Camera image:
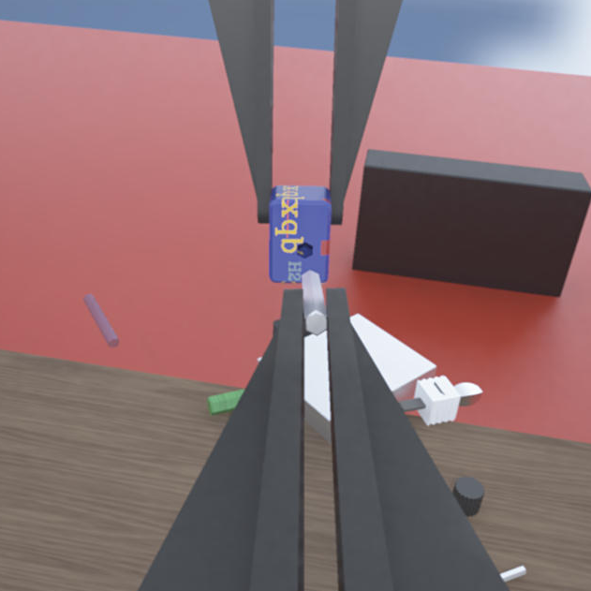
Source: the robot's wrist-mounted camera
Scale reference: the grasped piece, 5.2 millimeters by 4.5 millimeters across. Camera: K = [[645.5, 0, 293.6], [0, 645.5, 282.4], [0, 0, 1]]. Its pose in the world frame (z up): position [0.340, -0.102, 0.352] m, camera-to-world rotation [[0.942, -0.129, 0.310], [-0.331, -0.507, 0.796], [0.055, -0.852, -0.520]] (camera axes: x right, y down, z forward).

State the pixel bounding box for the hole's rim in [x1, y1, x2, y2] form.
[296, 242, 313, 258]
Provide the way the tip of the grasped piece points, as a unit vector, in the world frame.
[0.33, 0.88, -0.35]
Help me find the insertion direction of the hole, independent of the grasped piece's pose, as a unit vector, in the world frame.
[0.35, 0.93, -0.11]
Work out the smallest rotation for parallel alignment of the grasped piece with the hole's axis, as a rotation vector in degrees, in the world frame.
[13, -5, 0]
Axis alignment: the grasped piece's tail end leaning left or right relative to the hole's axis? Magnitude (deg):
Right, 1.1 degrees
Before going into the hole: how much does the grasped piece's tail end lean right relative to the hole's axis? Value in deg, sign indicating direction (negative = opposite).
1.1
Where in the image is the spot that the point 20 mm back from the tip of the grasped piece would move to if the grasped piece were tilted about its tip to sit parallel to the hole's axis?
[310, 314]
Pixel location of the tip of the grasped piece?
[310, 279]
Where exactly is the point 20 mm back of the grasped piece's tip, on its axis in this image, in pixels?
[312, 295]
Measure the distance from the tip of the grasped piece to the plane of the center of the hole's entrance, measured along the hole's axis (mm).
26.0 mm
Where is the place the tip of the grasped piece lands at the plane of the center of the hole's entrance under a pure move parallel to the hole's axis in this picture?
[309, 243]
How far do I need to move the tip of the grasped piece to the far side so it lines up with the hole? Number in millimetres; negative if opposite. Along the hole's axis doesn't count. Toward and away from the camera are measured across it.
2.2
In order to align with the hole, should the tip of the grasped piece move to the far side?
Yes
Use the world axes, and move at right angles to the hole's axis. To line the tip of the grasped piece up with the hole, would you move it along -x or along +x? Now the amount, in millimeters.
-x, 1.4 mm
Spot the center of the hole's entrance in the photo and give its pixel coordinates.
[304, 250]
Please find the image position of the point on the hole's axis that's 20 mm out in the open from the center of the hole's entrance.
[304, 277]
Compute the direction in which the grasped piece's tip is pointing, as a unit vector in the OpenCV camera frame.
[0.00, -0.19, 0.98]
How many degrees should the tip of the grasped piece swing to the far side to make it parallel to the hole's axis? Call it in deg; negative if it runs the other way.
-13.8
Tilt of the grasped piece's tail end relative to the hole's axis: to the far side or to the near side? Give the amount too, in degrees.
Near side, 13.8 degrees
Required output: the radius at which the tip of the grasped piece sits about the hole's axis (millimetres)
2.6 mm
